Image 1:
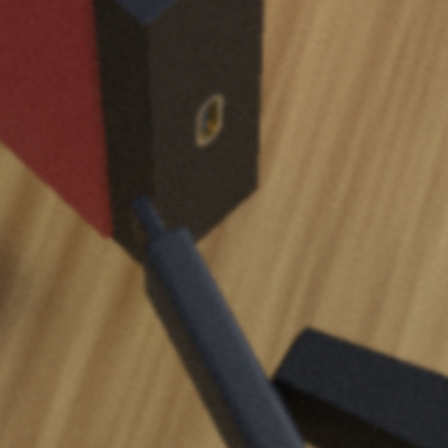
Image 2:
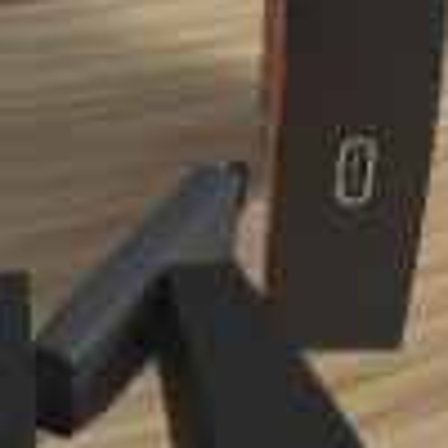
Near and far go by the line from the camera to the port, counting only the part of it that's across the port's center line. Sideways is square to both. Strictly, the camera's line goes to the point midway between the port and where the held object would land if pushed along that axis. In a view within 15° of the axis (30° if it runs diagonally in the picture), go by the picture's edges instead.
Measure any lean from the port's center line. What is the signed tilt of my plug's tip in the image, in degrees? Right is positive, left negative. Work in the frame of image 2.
19°

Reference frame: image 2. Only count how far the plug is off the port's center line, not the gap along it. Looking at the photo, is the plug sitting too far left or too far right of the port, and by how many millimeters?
Too far left, 15 mm

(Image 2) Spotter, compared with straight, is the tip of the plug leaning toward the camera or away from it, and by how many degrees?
Away from the camera, 2°
